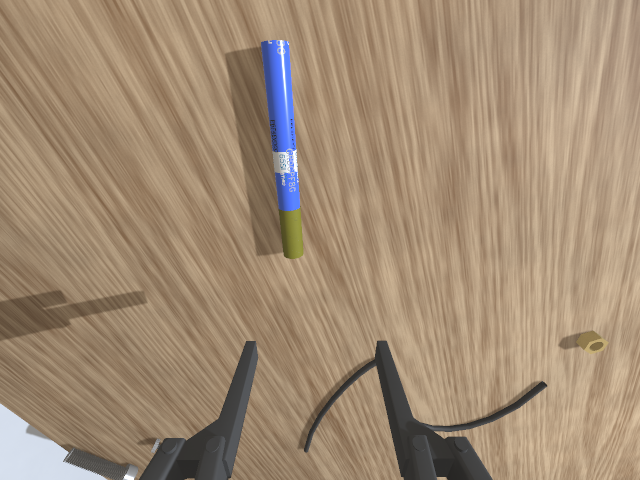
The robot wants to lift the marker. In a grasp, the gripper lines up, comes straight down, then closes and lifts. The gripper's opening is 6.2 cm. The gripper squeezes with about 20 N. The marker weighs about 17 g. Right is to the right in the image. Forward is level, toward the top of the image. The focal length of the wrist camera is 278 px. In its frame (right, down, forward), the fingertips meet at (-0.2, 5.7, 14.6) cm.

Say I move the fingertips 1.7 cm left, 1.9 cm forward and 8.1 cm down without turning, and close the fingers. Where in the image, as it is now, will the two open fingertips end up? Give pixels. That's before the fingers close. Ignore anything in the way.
(252, 244) and (335, 244)

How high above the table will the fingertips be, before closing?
1.8 cm

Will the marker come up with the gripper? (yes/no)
no
